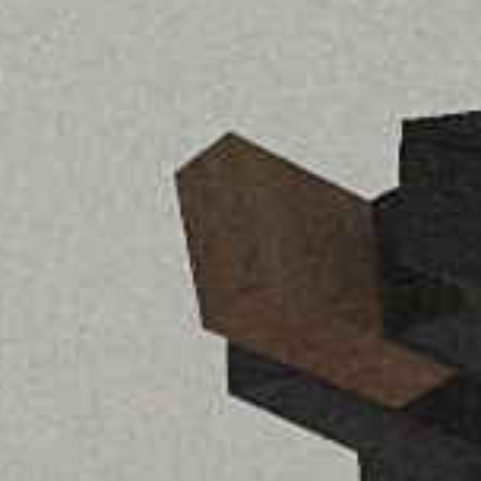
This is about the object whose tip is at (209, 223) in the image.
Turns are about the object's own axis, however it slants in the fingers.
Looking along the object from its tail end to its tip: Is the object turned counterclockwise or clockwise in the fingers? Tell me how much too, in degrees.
clockwise, 11.2°
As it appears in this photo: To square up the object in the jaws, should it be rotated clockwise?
yes
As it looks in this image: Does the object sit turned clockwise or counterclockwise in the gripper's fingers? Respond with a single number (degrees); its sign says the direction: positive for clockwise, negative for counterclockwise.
-11.2
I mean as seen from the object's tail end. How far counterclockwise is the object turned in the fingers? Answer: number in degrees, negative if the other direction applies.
-11.2
